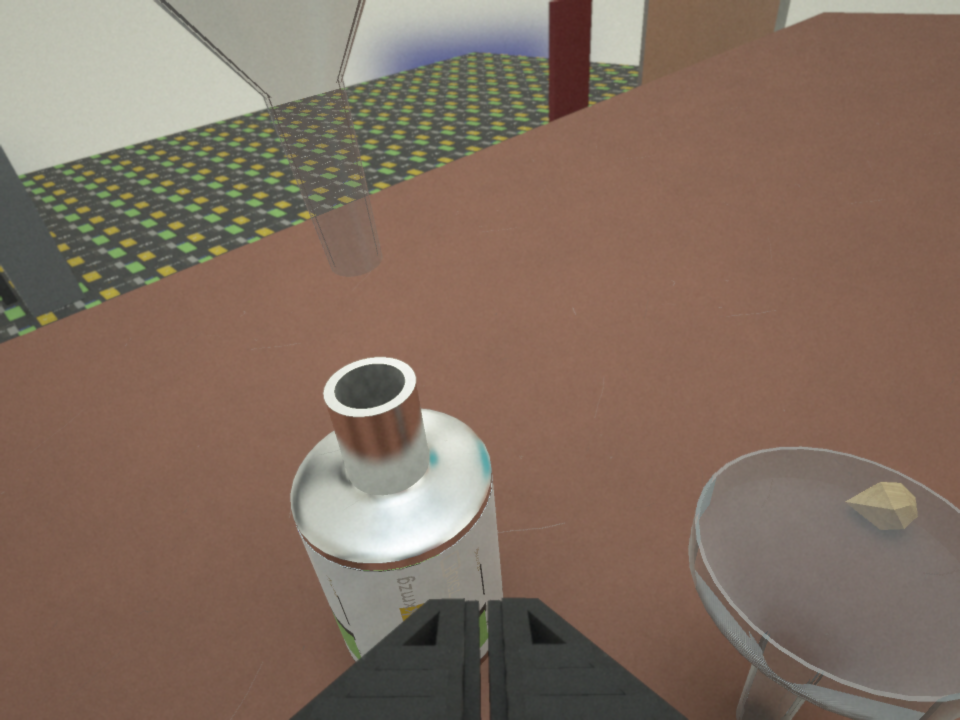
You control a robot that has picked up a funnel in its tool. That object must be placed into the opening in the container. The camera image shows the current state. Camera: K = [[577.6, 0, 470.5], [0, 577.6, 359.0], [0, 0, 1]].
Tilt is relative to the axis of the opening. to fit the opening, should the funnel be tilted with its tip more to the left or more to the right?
left
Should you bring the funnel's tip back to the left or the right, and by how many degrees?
The left, 4°
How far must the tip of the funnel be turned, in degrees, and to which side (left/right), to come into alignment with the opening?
4 degrees, left
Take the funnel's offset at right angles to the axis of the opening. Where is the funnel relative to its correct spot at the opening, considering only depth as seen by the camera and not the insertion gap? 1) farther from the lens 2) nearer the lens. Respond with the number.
1
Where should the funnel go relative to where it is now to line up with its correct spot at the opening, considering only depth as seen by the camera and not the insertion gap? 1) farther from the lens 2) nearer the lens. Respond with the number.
2
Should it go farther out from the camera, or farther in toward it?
Farther in toward the camera, 6.8 mm.
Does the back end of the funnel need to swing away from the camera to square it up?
Yes
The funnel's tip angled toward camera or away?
away
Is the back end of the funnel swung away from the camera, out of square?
No
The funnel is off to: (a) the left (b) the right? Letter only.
b
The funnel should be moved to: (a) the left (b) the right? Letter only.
a
